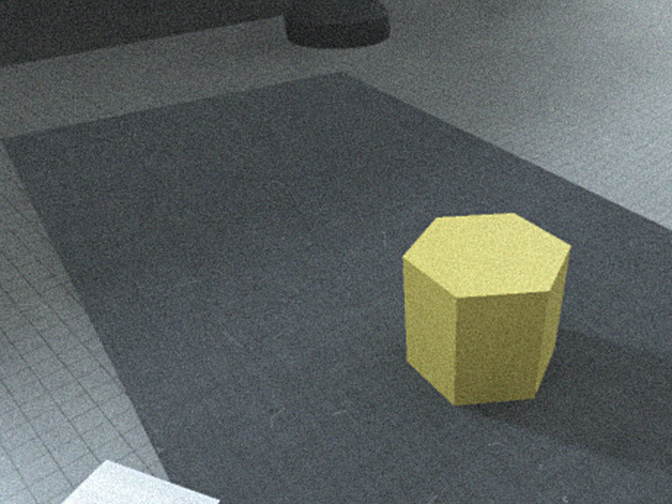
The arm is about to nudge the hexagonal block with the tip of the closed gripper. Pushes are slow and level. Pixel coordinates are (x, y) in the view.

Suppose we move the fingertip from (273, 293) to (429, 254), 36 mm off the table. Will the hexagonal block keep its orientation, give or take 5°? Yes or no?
No
